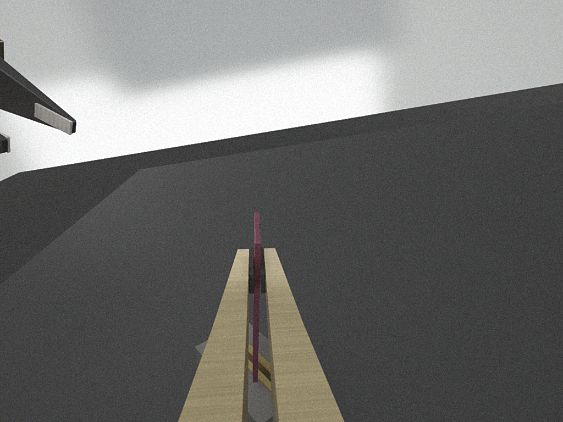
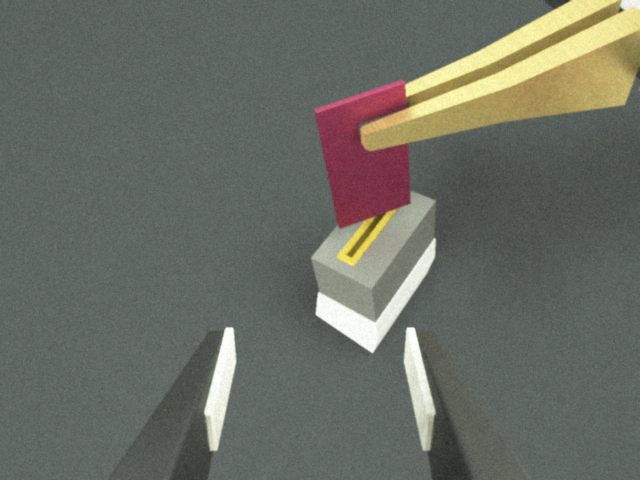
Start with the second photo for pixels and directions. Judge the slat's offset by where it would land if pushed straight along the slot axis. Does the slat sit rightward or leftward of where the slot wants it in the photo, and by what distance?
Rightward, 2.6 mm

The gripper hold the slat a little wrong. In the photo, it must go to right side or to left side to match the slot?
Left side

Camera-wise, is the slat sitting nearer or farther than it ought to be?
farther

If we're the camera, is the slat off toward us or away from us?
away from us

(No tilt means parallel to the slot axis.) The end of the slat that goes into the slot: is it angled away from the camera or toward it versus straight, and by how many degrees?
Toward the camera, 2°

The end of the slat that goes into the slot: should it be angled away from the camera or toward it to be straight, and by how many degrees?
Away from the camera, 2°

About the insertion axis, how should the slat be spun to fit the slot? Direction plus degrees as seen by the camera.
CCW 36°

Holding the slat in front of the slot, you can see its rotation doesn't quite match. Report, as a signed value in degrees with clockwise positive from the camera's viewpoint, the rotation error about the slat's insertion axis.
+36 degrees
